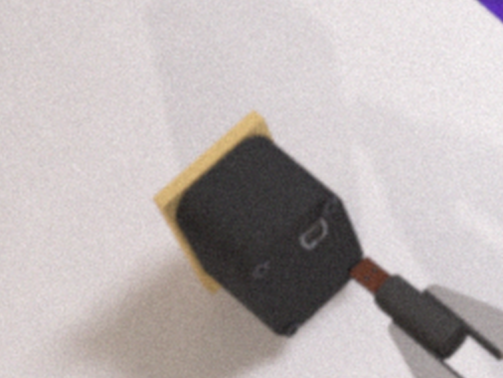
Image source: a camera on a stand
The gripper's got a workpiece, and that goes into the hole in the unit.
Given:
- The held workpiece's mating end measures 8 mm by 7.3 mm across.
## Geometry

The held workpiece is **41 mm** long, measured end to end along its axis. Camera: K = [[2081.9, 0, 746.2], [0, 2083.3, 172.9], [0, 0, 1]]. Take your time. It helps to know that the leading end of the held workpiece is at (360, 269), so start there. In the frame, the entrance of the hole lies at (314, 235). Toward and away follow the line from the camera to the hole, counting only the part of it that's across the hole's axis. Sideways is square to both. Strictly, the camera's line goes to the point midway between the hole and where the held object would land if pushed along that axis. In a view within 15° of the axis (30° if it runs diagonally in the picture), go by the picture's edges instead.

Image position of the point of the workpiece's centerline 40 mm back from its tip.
(452, 342)
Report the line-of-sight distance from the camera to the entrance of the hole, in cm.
68.0 cm
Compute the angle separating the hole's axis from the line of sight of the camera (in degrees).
61°
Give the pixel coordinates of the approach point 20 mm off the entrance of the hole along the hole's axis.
(357, 271)
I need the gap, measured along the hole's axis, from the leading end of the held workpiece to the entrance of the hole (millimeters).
23 mm
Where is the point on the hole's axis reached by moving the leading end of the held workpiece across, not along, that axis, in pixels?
(363, 276)
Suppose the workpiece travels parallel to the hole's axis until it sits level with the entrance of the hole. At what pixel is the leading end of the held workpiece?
(311, 227)
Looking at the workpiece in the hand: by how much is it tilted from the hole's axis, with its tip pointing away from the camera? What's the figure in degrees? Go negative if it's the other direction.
0
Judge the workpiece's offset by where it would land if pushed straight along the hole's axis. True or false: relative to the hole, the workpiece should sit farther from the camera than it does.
True
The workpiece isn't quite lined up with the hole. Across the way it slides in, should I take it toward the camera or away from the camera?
away
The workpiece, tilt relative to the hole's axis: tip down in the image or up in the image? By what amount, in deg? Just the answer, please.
Down, 1°
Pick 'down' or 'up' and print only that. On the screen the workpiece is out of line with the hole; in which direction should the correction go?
down
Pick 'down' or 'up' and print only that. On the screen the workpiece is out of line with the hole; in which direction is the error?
up
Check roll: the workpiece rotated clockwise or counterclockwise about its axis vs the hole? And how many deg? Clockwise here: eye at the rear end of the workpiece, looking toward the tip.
Unclear from this view: somewhere between 7° clockwise and 29° counterclockwise. I'd look again from closer, or from another side.
